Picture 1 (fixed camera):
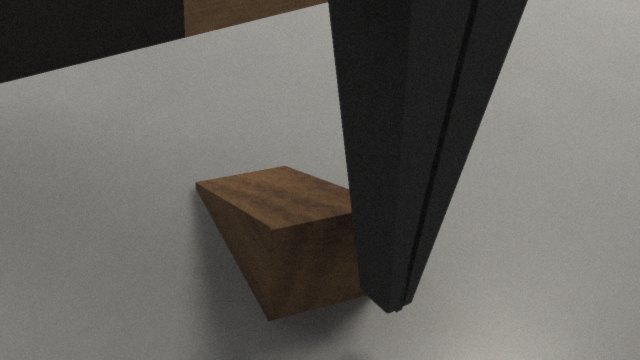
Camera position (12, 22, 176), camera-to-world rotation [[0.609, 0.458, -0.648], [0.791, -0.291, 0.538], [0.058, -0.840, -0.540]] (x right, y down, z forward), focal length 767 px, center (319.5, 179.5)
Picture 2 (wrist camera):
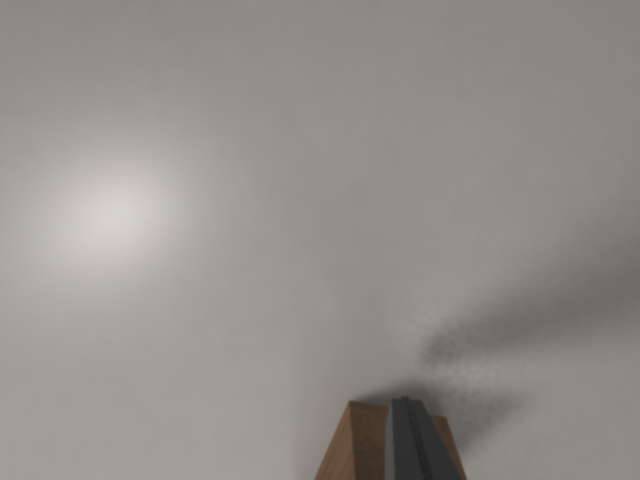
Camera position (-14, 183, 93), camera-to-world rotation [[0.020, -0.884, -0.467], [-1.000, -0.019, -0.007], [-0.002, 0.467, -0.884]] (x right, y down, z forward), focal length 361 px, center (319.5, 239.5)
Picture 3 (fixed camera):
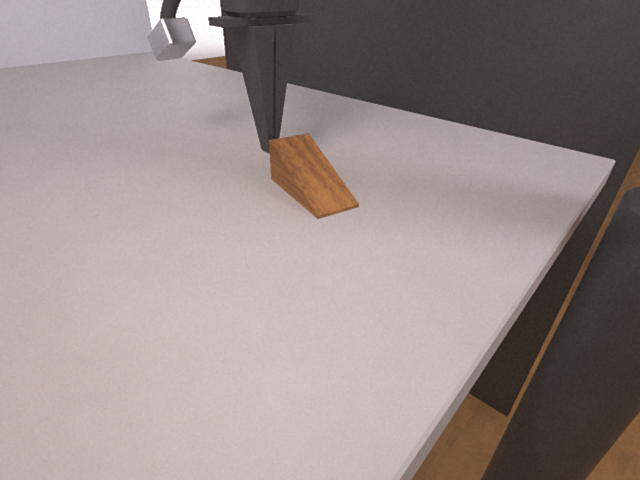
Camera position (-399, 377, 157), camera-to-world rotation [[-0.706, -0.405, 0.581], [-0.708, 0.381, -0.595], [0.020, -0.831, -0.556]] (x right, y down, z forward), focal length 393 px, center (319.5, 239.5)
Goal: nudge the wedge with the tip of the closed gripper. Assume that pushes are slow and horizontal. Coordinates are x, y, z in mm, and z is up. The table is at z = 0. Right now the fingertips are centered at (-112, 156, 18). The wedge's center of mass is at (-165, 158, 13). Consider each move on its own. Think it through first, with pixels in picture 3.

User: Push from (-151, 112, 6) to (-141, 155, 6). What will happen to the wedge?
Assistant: Center of mass: (305, 173)
Path: (330, 163) to (289, 172)
Looking along the push, its line passes 23 mm right of the center of mass.
Pushing on the right turns it counterclockwise.
Answer: It slides, and turns counterclockwise by about 35° (seen from above).

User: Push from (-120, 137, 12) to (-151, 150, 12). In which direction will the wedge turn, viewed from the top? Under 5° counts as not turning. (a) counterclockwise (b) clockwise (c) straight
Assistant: Center of mass: (305, 173)
Path: (290, 154) to (301, 167)
Looking along the push, its line passes 1 mm left of the center of mass.
That leaves almost no lever to turn it.
Answer: c

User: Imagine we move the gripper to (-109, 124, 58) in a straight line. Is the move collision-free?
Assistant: Path of the gripper's tip: (269, 151) to (291, 101)
Height above the table: 18 mm to 58 mm
Nothing is in the way.
Answer: Yes.

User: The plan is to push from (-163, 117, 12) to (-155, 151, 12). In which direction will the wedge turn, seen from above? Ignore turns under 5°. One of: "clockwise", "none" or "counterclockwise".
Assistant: Center of mass: (305, 173)
Path: (335, 161) to (303, 168)
Looking along the push, its line passes 11 mm right of the center of mass.
Pushing on the right turns it counterclockwise.
Answer: counterclockwise

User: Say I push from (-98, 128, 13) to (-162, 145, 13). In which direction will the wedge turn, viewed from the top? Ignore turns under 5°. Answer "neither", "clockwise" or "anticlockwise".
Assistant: Center of mass: (305, 173)
Path: (281, 145) to (313, 168)
Looking along the push, its line passes 11 mm left of the center of mass.
Pushing on the left turns it clockwise.
Answer: clockwise
